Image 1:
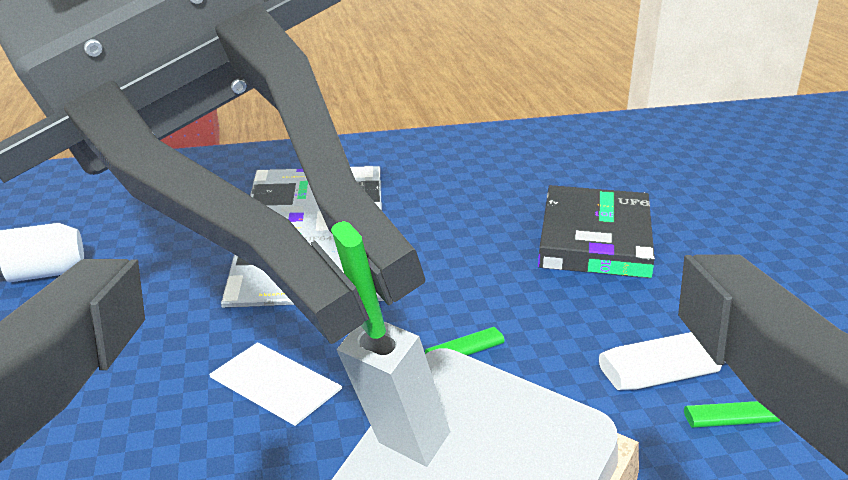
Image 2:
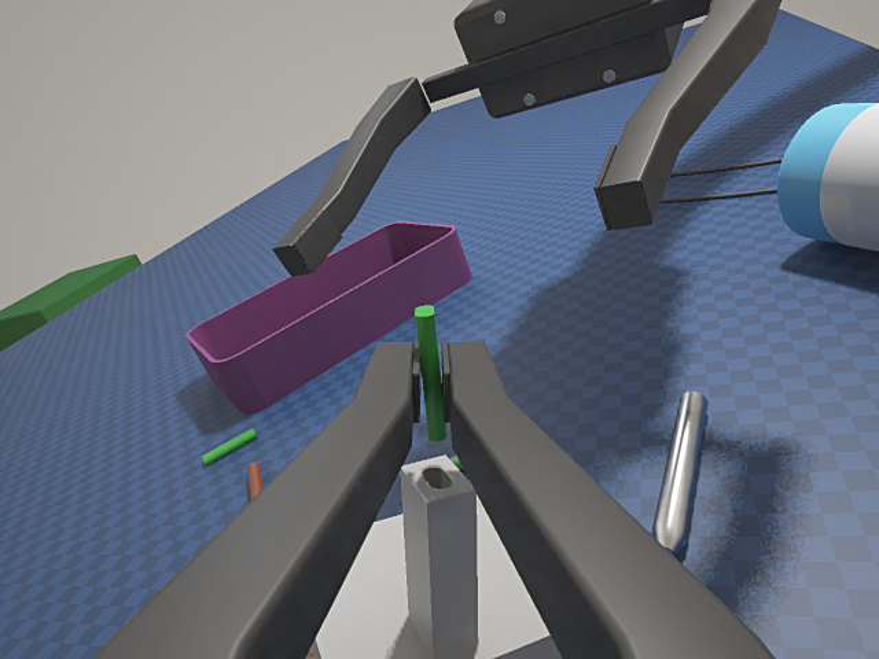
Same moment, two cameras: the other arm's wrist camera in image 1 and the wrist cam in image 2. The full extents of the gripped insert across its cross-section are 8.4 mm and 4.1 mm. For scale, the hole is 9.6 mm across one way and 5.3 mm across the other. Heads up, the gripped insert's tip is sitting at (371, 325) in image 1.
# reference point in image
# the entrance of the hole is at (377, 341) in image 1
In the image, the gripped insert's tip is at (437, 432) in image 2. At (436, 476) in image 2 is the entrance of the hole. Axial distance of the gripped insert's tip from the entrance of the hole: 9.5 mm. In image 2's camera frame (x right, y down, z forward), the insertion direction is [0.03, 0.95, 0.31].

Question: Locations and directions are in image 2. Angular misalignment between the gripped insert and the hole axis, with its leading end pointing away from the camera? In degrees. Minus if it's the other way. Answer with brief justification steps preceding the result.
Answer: Leading end at (437, 432)
20 mm back along its center line: (428, 350)
If it were straight, that would be at (434, 350)
The difference has a component of 0.4 px away from the camera
At about 1.59 px/mm, that's 0.4 / 1.59 = 0.3 mm
Its rear end leans asin(0.3 / 20) = 1° that way, so its leading end points towards the camera
Answer: -1
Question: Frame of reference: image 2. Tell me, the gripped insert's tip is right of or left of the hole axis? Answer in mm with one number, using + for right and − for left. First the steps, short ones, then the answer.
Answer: Leading end at (437, 432), hole at (436, 476)
Gap along the axis ≈ 9.5 mm
Pushed straight in, it lands at (438, 469)
Its miss has a component of 2.2 px right
Scale that way ≈ 4.34 px/mm
Offset = 2.2 / 4.34 = 0.5 mm
Answer: 0.5
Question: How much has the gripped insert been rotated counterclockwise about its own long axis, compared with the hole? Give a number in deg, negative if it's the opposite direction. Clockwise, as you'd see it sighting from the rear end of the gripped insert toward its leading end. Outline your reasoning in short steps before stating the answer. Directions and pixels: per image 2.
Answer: Across its leading end, its midline runs from (428, 433) to (446, 431)
Matched to the hole, that would run from (429, 435) to (445, 430)
So it's rolled about 23° clockwise
Answer: -23
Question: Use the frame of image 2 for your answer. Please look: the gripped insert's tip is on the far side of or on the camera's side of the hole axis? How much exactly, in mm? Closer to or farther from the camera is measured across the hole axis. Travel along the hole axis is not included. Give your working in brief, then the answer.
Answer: Image 2: leading end at (437, 432), hole at (436, 476)
Image 1: leading end at (371, 325), hole at (377, 341)
Let g be the gap along the axis, d the offset away from image 2's camera, and s the offset to the right in image 2
s ≈ 0.5 mm
In image 2 it looks 9.6 mm out along the axis: 0.85 g + 0.53 d = 9.6
In image 1 it looks 3.8 mm out along the axis: 0.64 g - 0.75 d - 0.2 s = 3.8
Solving: g = 9.5 mm, d = 2.9 mm
Answer: far side, 2.9 mm
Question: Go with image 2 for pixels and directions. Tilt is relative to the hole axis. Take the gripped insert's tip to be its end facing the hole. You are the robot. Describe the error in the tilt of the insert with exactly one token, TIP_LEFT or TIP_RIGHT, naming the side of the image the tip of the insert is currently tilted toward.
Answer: TIP_RIGHT
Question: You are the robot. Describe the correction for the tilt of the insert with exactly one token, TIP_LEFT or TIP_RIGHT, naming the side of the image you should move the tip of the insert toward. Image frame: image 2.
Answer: TIP_LEFT
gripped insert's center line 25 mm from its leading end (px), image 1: (350, 247)
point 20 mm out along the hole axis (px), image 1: (355, 287)
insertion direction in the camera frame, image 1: [0.19, 0.68, 0.70]
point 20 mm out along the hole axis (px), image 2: (434, 396)
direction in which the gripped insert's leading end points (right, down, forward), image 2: [0.09, 0.95, 0.30]
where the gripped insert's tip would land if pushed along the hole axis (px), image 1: (381, 350)
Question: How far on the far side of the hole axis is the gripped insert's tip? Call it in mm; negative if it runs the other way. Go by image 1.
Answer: -3.0
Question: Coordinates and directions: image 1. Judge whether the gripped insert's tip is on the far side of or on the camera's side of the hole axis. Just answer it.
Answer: camera's side
